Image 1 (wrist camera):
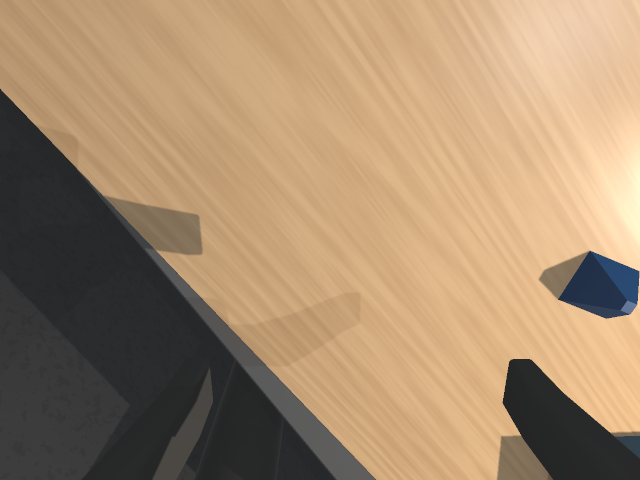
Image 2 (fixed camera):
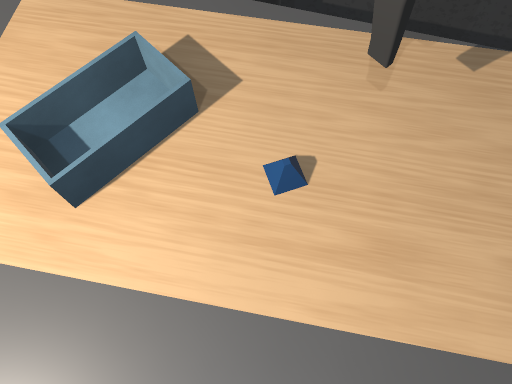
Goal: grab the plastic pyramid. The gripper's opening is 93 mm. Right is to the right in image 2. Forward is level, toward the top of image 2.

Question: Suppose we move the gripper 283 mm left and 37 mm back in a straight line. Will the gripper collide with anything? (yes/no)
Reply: no
